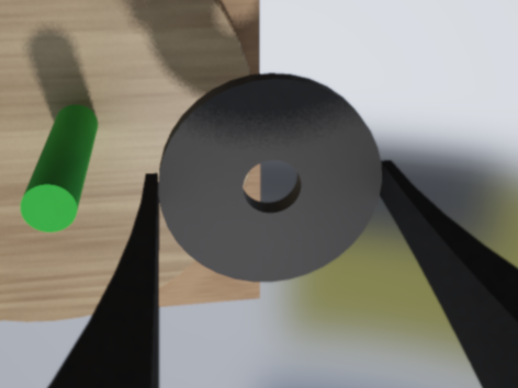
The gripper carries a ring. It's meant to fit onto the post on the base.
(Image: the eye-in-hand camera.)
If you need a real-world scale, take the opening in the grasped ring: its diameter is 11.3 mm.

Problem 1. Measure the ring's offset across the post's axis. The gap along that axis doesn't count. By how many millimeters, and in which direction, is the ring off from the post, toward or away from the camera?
8.6 mm toward the camera
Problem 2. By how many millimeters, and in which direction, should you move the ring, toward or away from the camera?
8.6 mm away from the camera
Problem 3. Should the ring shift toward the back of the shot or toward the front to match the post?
Toward the back
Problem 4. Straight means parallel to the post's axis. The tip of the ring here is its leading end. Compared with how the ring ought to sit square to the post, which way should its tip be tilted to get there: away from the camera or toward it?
Toward it
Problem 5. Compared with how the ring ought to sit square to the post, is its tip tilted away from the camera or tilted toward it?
Away from the camera
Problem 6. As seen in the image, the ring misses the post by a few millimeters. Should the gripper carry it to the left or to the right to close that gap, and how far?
To the left, 43.0 mm
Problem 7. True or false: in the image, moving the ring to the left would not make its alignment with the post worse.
True
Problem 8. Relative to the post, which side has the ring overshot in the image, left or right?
Right
